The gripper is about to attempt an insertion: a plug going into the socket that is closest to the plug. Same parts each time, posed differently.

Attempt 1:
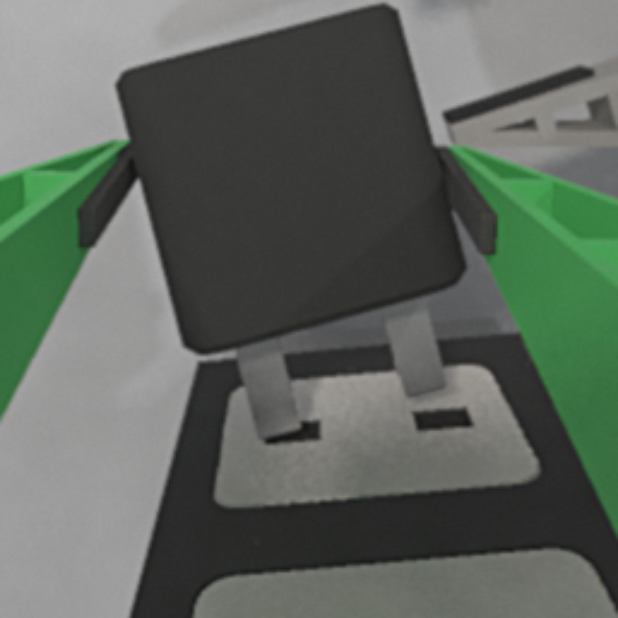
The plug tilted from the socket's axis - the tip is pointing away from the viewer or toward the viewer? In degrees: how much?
6 degrees toward
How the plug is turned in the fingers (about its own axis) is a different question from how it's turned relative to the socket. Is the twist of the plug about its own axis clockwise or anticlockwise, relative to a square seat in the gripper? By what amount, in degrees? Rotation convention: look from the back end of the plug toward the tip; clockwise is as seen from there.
2 degrees anticlockwise
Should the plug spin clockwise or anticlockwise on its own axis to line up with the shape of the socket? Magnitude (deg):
4 degrees clockwise
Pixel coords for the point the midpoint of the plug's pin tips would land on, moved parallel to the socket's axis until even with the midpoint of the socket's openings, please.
(354, 426)
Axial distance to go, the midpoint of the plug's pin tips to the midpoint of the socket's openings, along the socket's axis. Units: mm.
2 mm

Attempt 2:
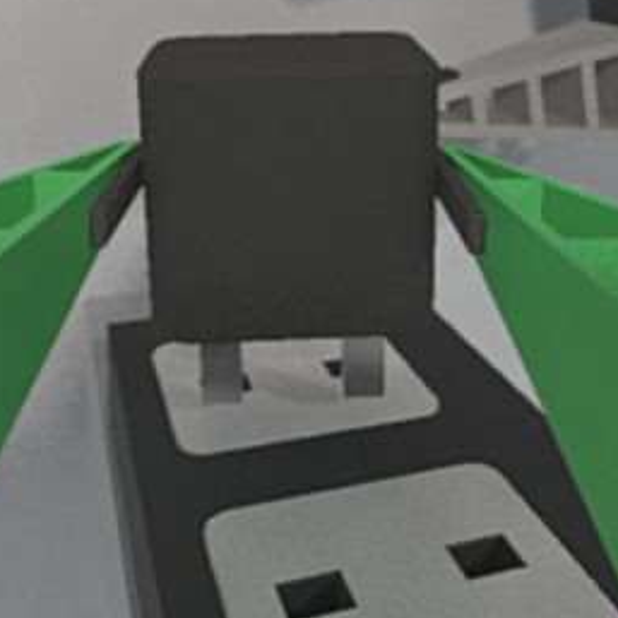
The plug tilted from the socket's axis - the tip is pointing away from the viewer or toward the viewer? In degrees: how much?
3 degrees away
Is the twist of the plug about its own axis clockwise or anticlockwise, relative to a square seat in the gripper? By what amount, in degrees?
3 degrees anticlockwise
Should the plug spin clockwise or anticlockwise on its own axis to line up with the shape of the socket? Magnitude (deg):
14 degrees anticlockwise
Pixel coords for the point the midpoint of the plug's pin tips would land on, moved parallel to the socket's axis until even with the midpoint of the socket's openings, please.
(292, 412)
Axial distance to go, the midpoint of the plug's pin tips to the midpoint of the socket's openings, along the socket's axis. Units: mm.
3 mm

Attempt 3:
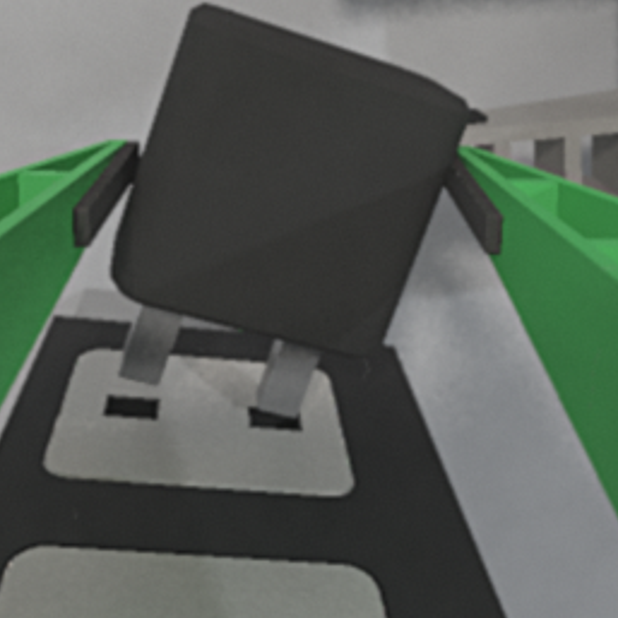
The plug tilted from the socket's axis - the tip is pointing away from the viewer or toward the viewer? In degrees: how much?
1 degree toward
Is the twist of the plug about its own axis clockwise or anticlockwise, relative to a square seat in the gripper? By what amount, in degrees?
9 degrees anticlockwise
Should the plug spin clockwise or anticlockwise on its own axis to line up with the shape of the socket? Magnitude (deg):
4 degrees clockwise
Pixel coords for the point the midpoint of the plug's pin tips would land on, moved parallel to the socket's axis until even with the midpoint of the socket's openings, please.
(204, 412)
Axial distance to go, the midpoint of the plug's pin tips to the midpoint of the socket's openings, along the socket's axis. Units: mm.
3 mm

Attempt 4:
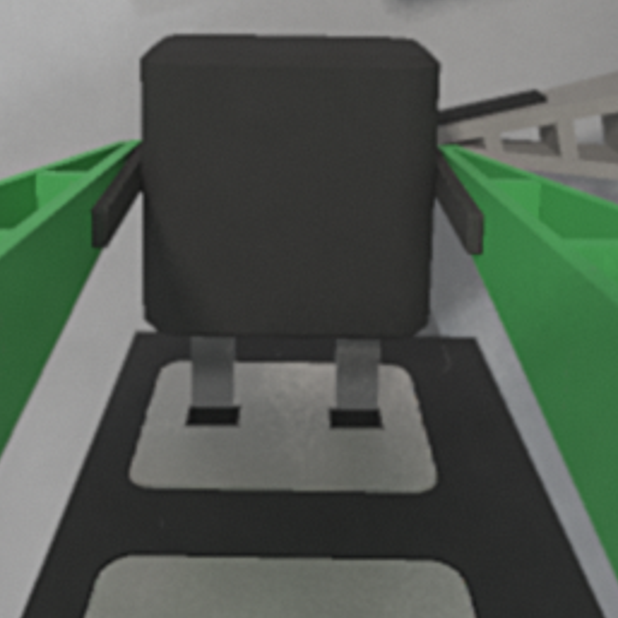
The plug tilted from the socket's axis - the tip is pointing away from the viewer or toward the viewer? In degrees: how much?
0 degrees
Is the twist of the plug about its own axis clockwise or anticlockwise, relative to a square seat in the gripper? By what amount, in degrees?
0 degrees
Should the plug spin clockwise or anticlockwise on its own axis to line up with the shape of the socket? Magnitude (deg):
0 degrees
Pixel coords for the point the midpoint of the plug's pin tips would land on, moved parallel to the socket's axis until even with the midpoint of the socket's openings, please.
(284, 417)
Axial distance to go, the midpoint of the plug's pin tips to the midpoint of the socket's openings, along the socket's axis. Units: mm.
2 mm

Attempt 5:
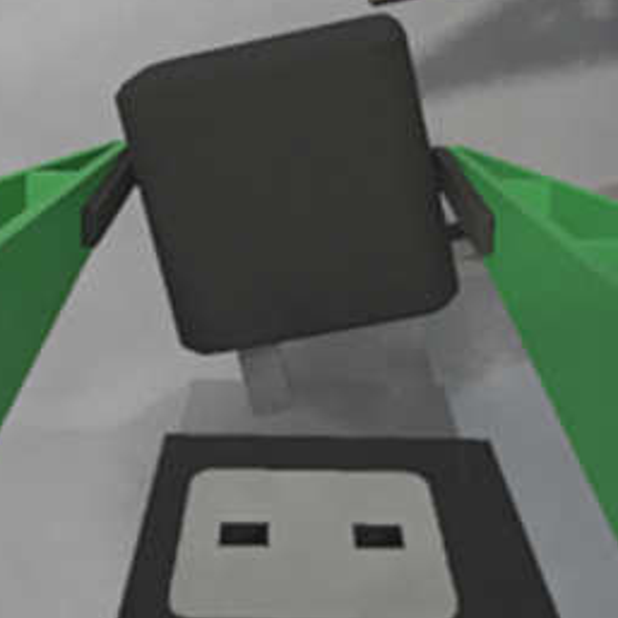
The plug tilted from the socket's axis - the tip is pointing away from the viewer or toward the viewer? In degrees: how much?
1 degree away
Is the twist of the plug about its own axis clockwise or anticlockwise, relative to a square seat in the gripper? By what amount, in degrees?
3 degrees clockwise
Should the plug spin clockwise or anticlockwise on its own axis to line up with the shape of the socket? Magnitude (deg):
3 degrees anticlockwise
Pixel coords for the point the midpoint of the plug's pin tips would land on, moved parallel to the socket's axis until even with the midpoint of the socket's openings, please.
(339, 552)
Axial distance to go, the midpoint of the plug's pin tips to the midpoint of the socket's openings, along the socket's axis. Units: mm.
27 mm

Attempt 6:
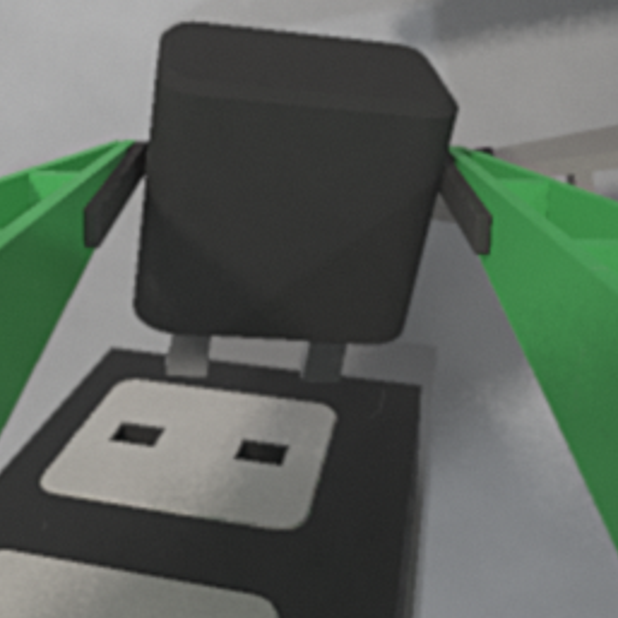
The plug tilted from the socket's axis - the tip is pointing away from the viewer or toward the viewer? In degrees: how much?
14 degrees away
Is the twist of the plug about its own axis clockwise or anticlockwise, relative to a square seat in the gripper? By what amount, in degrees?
6 degrees anticlockwise
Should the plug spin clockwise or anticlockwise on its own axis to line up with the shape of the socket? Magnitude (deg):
19 degrees clockwise
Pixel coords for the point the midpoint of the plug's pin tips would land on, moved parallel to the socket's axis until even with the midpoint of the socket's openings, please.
(252, 449)
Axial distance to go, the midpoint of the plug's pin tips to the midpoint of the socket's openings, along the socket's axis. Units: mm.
14 mm

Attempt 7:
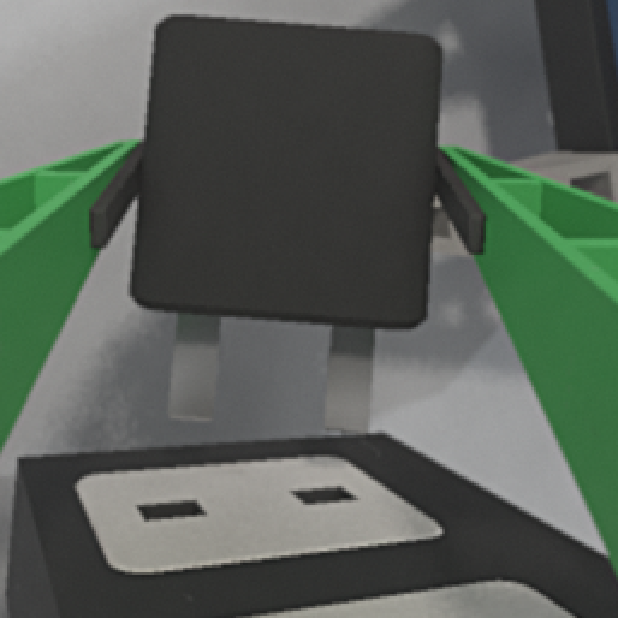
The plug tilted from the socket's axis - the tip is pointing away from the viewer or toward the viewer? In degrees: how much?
2 degrees away
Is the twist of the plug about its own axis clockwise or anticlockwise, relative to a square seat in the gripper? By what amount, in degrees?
0 degrees
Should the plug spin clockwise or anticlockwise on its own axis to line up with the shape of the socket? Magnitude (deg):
22 degrees anticlockwise
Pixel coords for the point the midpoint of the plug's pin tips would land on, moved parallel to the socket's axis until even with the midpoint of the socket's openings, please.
(265, 492)
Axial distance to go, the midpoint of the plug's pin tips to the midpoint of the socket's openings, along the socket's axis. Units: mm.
9 mm
